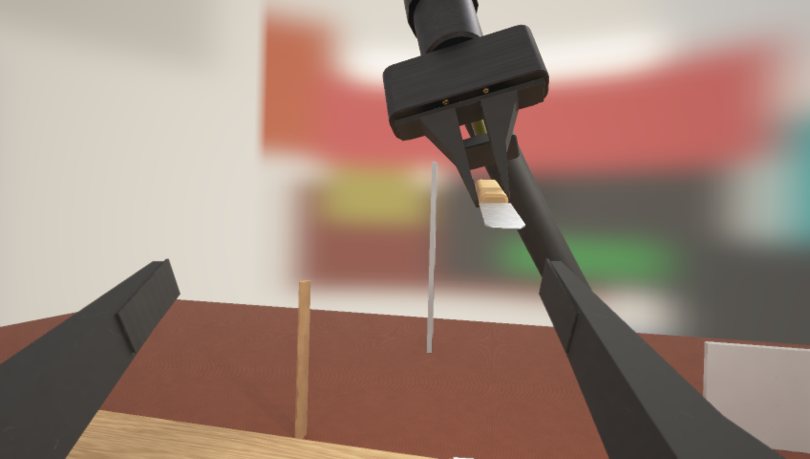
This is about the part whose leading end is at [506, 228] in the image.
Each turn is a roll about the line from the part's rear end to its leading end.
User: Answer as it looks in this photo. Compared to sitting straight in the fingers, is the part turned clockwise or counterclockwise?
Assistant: Clockwise
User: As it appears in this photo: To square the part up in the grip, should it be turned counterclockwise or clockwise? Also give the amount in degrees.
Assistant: Counterclockwise, 15.4°
